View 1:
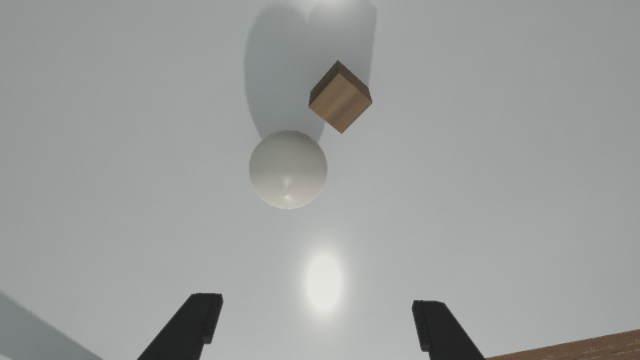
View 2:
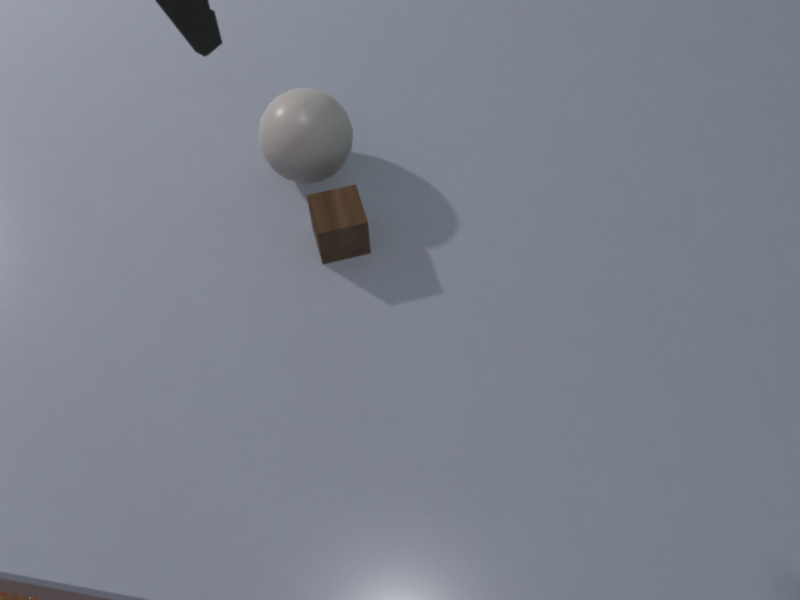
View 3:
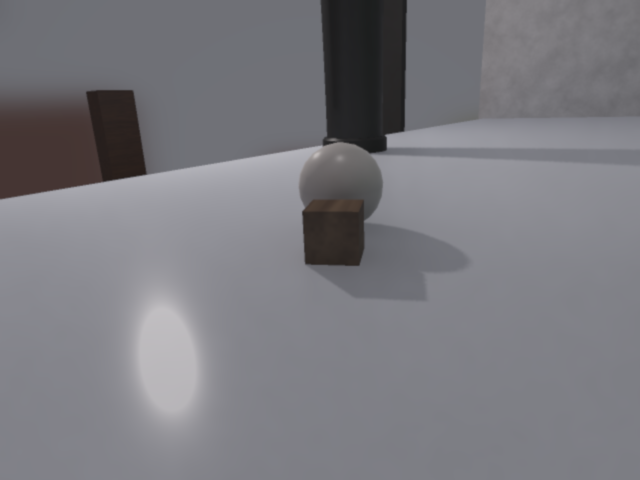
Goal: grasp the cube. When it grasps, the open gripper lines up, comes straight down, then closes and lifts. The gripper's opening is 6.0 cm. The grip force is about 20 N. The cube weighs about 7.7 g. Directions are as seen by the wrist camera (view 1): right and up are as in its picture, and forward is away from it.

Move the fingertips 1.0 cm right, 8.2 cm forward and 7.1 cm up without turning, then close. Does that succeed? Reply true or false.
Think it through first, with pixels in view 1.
Open fingertips: [282, 118] and [389, 122]
Their height above the table: 1.3 cm
Way in: clear.
The fingers overlap it by 1.0 cm from their tips.
They meet a corner or a slope.
That's too steep for friction to hold.
Answer: false

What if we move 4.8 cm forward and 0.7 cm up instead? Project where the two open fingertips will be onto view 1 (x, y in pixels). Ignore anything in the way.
[253, 244] and [383, 249]

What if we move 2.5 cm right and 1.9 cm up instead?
[301, 238] and [490, 244]

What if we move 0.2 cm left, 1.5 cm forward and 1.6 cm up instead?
[228, 238] and [394, 243]

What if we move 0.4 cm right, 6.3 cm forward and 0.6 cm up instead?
[266, 241] and [385, 245]

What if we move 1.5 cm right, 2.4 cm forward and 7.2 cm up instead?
[278, 90] and [433, 94]

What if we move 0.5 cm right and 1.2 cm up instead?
[238, 259] and [427, 265]
